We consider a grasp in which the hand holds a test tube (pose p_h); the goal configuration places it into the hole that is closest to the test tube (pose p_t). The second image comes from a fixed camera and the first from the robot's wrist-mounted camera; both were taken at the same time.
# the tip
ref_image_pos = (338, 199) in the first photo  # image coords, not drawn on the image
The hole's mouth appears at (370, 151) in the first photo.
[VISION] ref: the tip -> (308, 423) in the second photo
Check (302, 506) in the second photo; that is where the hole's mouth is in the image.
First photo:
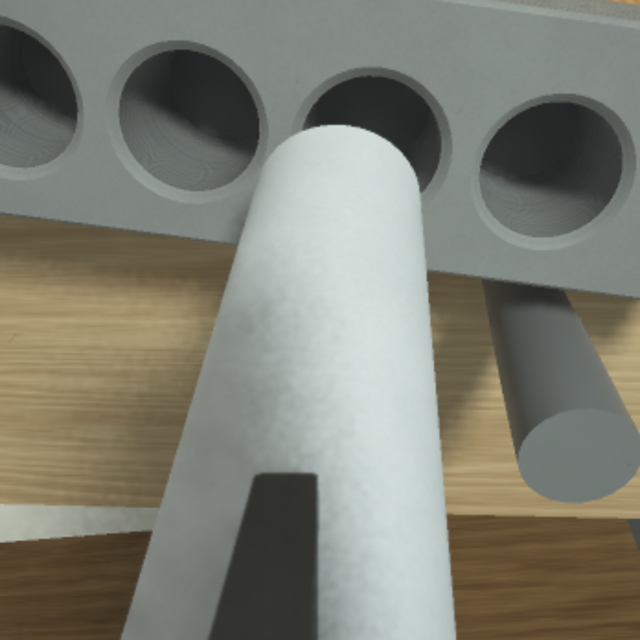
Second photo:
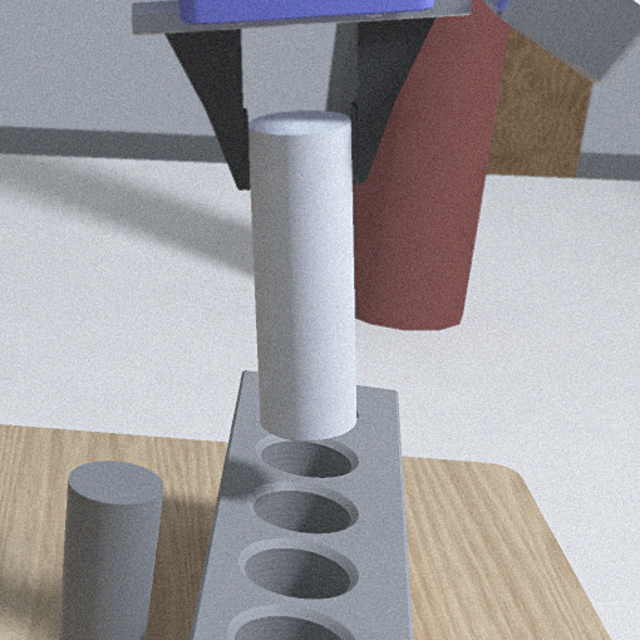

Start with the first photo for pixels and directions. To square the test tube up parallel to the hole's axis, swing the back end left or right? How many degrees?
1.4 deg left
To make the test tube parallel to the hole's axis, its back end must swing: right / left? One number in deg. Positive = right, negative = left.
-1.4
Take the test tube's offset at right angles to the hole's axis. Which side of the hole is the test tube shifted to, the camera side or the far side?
The far side, 1.5 mm.
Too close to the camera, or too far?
Too far.
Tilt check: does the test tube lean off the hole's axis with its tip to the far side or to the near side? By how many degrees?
8.6 deg to the near side
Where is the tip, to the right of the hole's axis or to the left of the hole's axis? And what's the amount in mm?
4.7 mm left
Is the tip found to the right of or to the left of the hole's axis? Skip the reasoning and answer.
left
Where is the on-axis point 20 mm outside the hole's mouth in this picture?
(367, 185)
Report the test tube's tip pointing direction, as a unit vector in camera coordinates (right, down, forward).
[0.04, -0.61, 0.79]
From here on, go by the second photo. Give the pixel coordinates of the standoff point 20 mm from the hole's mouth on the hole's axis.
(311, 444)
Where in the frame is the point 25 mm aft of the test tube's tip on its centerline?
(305, 342)
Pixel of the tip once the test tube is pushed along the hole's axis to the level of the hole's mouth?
(298, 498)
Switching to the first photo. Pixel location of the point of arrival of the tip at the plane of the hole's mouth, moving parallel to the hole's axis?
(345, 156)
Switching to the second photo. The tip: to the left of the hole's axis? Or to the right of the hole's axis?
left
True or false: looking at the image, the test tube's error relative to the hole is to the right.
False
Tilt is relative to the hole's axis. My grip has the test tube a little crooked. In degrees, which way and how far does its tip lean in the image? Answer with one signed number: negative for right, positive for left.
-8.5°
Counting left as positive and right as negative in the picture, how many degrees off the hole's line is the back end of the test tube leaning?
8.5°
